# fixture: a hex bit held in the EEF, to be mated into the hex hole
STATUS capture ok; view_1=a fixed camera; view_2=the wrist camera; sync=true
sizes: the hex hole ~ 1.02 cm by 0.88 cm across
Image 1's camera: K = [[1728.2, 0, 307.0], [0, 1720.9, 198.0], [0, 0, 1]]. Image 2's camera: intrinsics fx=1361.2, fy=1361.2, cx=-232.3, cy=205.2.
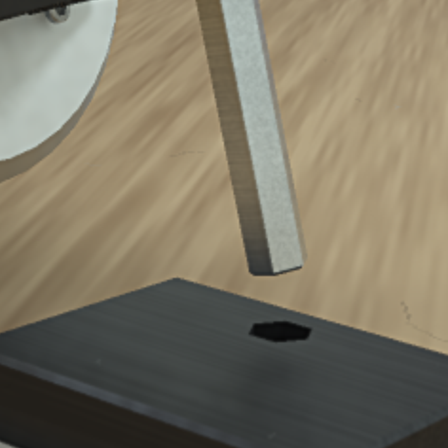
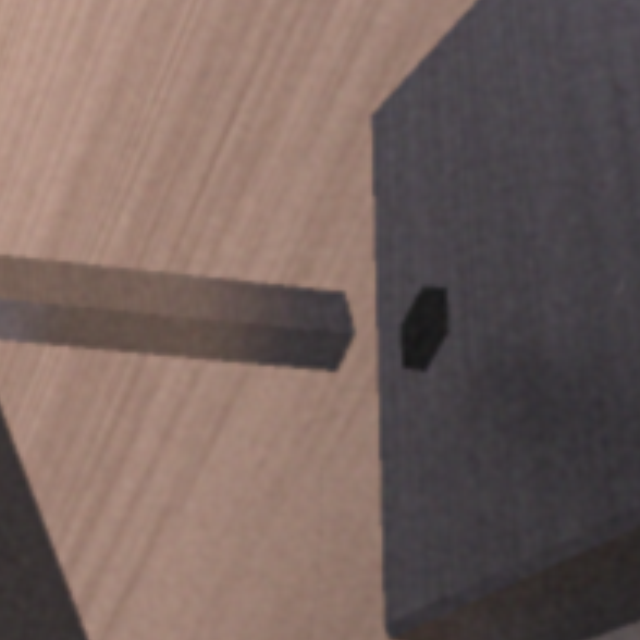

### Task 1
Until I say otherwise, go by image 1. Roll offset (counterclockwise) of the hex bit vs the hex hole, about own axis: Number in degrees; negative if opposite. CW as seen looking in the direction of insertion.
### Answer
0

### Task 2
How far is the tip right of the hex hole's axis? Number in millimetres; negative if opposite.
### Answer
-0.5

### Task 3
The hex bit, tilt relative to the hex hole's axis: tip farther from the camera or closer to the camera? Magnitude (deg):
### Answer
Closer, 4°

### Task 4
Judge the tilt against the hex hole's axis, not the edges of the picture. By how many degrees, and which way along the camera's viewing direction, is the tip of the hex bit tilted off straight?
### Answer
4° toward the camera

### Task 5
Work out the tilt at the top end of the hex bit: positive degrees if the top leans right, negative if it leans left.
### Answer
-13°

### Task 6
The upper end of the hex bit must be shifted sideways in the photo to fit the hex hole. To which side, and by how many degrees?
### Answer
Right, 13°

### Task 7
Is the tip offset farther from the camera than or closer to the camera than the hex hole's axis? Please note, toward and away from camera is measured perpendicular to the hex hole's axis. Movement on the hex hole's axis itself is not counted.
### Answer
Farther

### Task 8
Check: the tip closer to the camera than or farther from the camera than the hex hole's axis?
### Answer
Farther
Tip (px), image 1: (279, 268)
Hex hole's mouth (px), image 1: (280, 331)
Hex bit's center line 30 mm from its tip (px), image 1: (241, 71)
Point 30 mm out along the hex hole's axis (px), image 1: (288, 135)
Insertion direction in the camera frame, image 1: [-0.04, 0.97, 0.25]
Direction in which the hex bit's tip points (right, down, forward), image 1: [0.18, 0.97, 0.18]
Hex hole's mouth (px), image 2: (423, 328)
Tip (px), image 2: (331, 330)
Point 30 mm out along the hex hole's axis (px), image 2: (142, 252)
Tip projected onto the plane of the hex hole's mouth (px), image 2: (415, 352)
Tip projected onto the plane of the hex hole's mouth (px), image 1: (277, 325)
